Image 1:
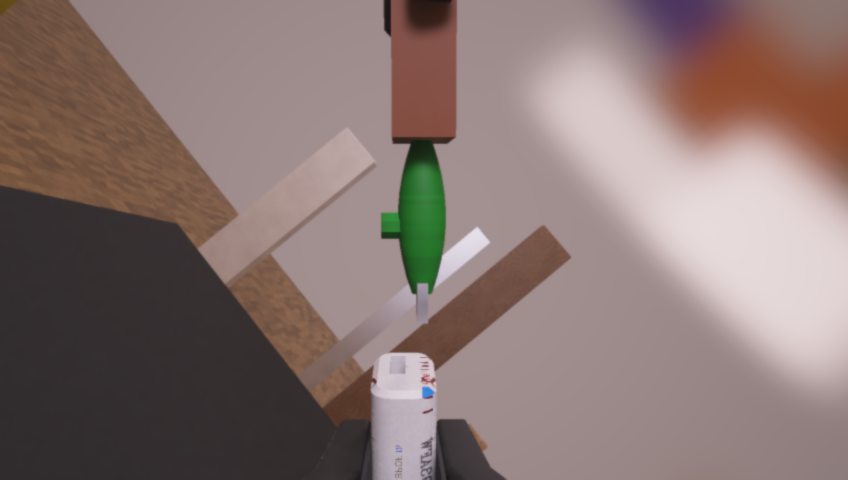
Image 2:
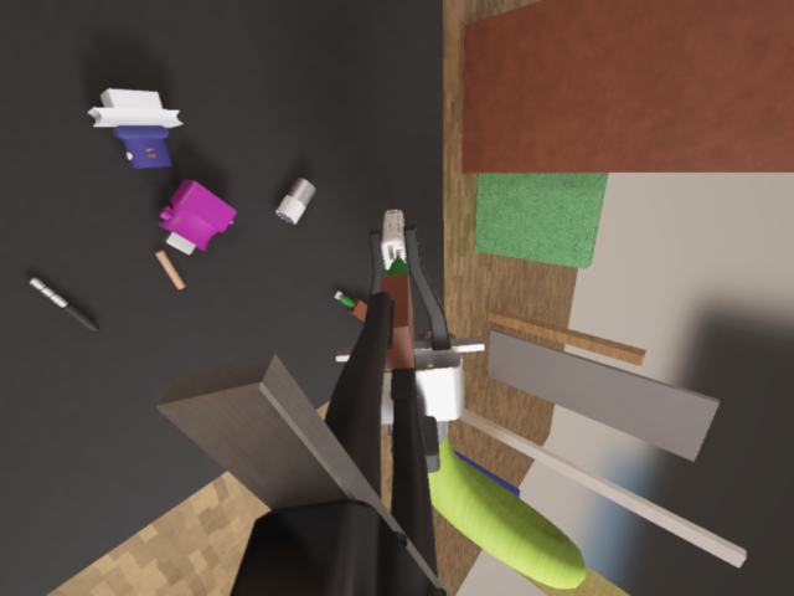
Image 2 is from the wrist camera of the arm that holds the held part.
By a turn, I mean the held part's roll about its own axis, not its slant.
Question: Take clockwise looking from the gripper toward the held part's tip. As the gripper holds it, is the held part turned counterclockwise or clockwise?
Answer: Clockwise

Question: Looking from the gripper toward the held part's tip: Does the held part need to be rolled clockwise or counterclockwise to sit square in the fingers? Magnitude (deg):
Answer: 10° counterclockwise
